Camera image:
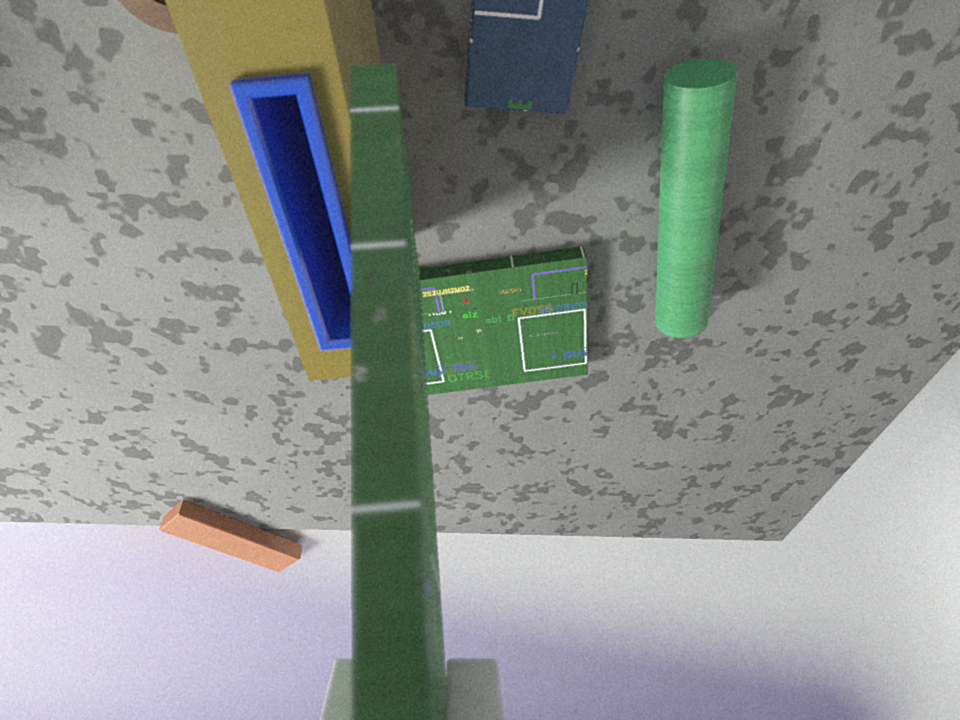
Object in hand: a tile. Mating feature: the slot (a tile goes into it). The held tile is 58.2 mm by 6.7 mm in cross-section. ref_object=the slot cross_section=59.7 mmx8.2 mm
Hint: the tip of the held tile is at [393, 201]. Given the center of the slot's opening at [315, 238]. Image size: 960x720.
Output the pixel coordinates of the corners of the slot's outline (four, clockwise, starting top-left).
[250, 99], [295, 95], [362, 339], [329, 342]

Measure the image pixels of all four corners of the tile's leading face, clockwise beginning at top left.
[350, 65], [395, 62], [420, 289], [391, 291]

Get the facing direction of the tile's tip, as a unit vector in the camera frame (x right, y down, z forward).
[-0.10, -0.88, 0.47]

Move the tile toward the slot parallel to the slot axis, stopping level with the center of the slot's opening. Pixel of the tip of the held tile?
[395, 179]

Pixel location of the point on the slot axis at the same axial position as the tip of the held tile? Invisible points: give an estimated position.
[309, 262]

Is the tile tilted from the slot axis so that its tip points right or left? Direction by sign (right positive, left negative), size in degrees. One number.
-7

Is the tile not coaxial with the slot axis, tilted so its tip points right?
no

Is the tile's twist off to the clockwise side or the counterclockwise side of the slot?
clockwise

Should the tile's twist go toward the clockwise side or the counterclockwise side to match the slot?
counterclockwise

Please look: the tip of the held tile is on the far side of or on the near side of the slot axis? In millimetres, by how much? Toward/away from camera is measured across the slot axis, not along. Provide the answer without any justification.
near side, 17.7 mm

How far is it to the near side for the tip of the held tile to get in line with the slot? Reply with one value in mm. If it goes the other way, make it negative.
-17.7

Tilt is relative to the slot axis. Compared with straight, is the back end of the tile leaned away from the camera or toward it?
Away from the camera
